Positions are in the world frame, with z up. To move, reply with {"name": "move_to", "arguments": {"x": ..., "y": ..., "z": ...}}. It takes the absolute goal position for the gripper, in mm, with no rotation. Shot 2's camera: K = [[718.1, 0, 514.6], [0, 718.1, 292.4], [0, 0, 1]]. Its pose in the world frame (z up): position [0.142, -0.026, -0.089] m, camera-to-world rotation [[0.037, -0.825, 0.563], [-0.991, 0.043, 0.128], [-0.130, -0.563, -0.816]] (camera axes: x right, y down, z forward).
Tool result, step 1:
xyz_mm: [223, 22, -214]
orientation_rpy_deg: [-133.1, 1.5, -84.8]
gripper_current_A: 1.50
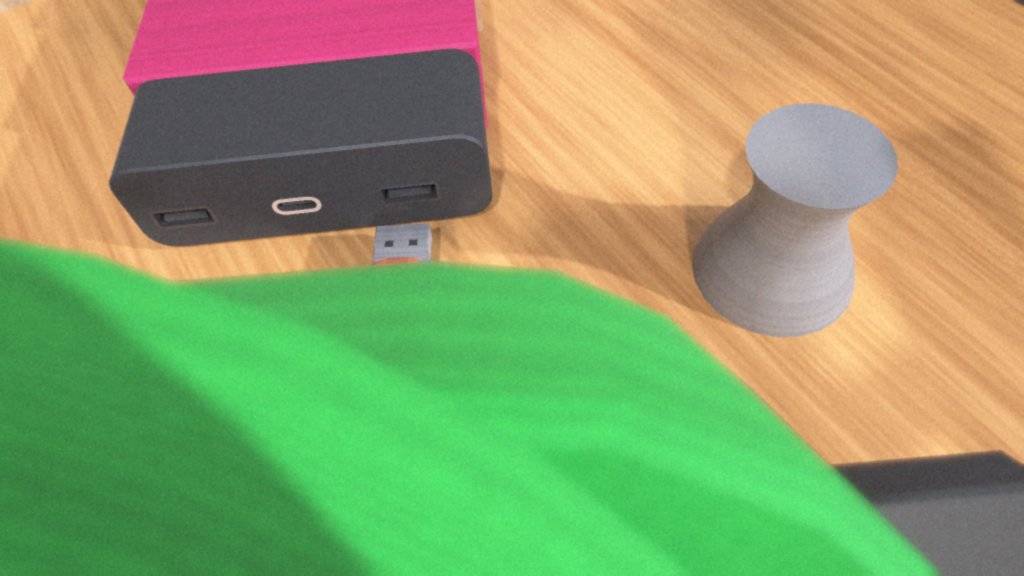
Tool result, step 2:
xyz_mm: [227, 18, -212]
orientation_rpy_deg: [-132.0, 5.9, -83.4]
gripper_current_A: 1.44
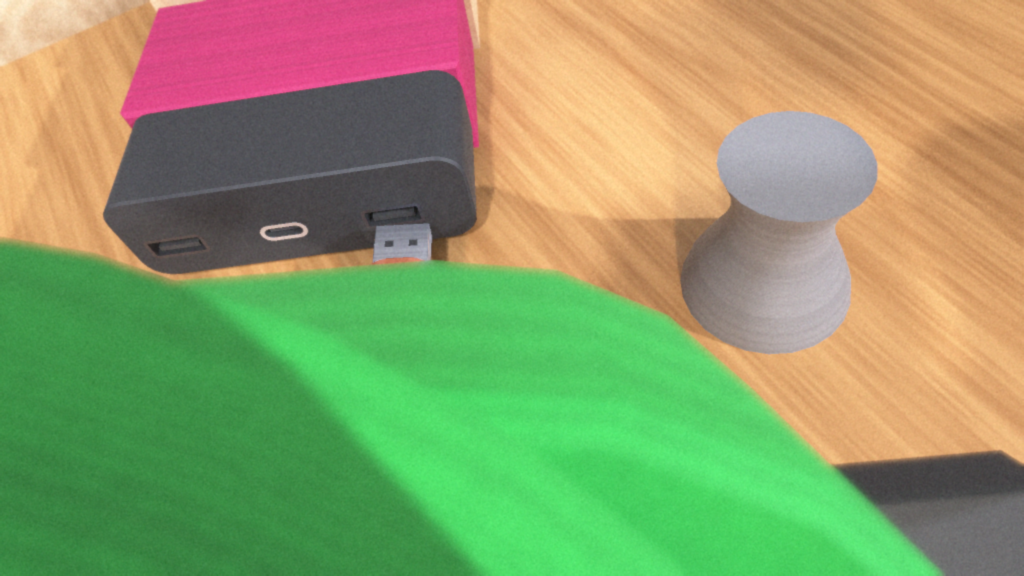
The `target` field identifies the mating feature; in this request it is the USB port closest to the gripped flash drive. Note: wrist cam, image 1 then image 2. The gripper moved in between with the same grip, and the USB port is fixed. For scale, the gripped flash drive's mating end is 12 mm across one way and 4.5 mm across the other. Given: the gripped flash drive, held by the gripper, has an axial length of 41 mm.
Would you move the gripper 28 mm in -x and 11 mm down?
{"name": "move_to", "arguments": {"x": 199, "y": 18, "z": -223}}
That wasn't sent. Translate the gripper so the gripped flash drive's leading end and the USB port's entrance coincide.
{"name": "move_to", "arguments": {"x": 230, "y": 20, "z": -210}}
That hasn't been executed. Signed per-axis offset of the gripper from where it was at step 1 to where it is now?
[4, -4, 2]
